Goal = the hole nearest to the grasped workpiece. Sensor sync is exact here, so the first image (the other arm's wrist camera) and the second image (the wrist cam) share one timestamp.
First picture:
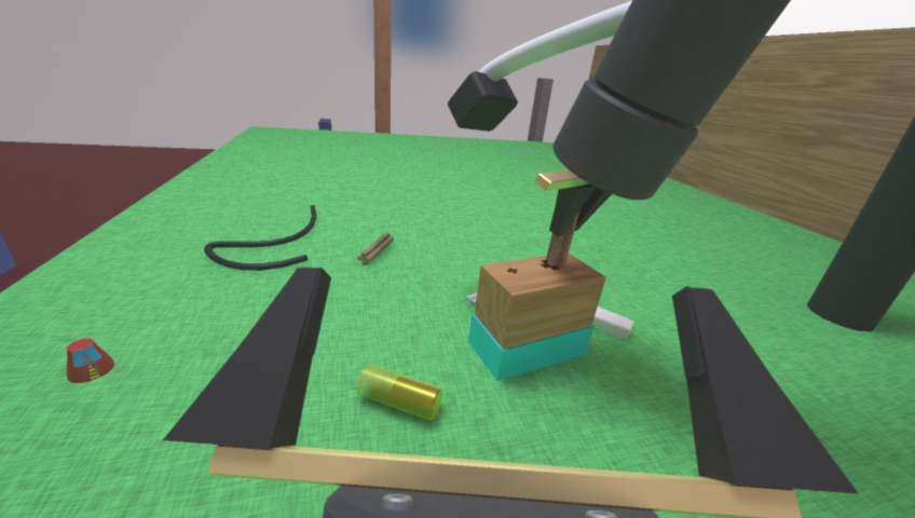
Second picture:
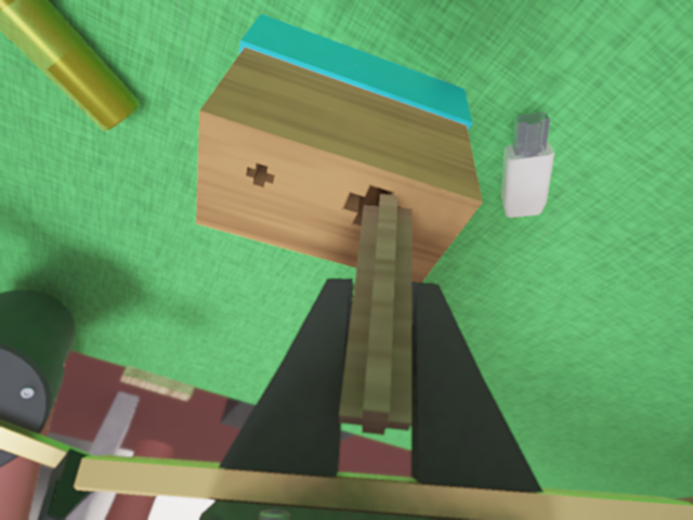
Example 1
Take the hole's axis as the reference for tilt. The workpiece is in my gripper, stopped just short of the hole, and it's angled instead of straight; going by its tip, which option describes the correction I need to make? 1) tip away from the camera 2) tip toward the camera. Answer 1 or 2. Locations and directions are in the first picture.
2

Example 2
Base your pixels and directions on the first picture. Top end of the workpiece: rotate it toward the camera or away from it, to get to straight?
Away

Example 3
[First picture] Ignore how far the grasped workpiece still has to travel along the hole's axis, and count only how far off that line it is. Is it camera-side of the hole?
No.

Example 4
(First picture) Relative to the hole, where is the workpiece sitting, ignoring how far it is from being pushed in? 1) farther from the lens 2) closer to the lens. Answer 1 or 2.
1

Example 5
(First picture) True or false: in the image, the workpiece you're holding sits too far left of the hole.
False

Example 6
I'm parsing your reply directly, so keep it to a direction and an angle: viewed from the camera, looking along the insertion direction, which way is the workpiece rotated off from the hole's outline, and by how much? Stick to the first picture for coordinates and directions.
counterclockwise 17.3°

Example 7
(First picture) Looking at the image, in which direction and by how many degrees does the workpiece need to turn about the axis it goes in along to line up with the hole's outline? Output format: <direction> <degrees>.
clockwise 17.3

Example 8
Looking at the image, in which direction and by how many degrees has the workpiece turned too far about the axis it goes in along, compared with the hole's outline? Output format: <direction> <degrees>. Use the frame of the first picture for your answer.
counterclockwise 17.3
